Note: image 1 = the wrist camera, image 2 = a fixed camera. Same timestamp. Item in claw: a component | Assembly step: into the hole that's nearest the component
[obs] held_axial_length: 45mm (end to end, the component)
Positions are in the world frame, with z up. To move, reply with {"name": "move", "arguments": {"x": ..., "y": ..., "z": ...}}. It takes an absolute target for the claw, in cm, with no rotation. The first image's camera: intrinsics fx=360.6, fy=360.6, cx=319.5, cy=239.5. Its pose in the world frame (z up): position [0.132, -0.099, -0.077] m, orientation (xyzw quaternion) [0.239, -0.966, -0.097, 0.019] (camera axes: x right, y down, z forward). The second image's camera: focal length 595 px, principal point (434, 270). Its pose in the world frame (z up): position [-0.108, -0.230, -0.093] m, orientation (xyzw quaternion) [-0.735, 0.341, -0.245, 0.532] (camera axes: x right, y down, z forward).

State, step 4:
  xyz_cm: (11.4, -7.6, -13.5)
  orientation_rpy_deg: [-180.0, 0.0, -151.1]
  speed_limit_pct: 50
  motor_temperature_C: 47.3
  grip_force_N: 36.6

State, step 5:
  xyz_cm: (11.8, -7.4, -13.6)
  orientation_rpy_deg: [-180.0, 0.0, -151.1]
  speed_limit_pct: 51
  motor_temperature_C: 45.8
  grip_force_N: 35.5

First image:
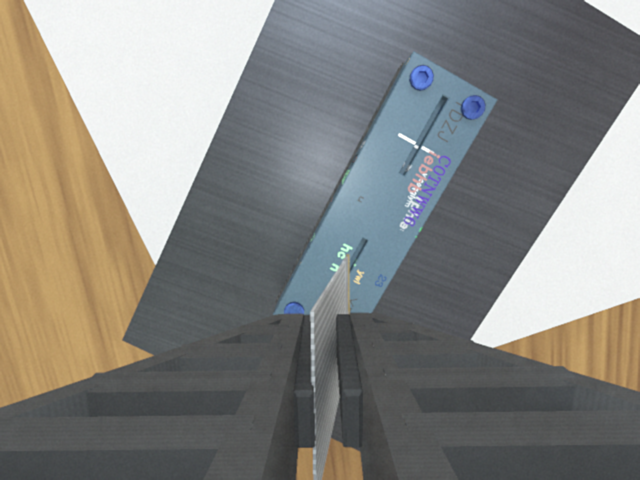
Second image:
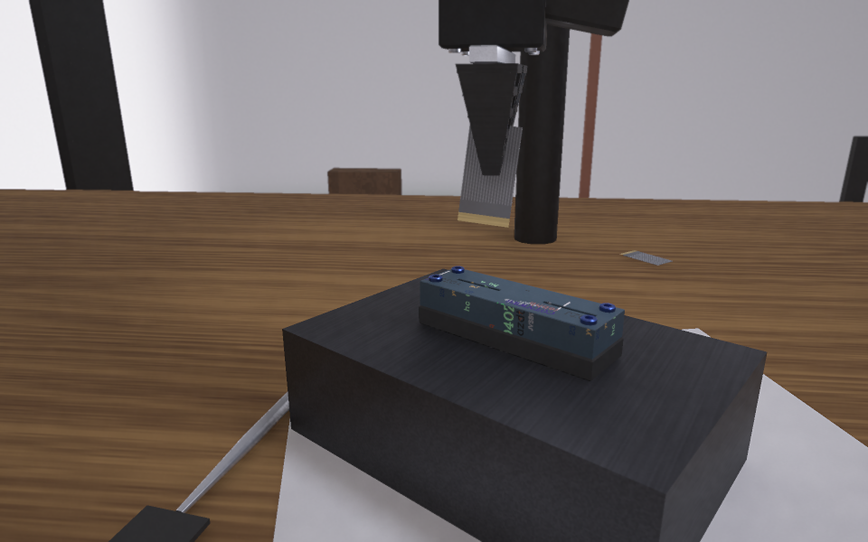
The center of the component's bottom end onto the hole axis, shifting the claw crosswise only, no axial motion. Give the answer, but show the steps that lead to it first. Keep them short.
Now at (11.8, -7.4, -13.6)
Move by (-0.2, 0.1, 0.0)
x: 11.8 - 0.2 = 11.6
y: -7.4 + 0.1 = -7.3
z: -13.6 + 0.0 = -13.6
=> {"name": "move", "arguments": {"x": 11.6, "y": -7.3, "z": -13.6}}
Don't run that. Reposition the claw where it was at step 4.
{"name": "move", "arguments": {"x": 11.4, "y": -7.6, "z": -13.5}}
